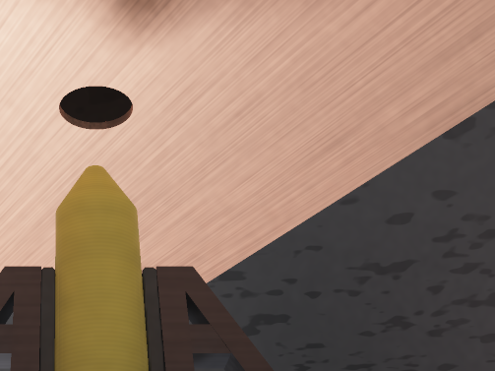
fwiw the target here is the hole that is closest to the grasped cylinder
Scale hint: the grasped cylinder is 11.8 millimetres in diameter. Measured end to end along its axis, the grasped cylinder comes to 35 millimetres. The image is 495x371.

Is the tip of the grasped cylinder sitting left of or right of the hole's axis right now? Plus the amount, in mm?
Left, 0.2 mm
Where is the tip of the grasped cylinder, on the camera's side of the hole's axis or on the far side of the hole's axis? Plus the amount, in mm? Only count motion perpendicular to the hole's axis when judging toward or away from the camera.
Camera's side, 8.4 mm
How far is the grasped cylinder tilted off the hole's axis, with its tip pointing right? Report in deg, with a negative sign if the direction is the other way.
-1
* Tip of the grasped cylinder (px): [95, 170]
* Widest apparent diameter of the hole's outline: 74 px
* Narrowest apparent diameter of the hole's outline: 43 px
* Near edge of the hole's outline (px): [95, 85]
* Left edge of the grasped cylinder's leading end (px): [85, 170]
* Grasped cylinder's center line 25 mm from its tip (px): [100, 343]
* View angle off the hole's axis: 54°
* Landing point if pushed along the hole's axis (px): [94, 78]
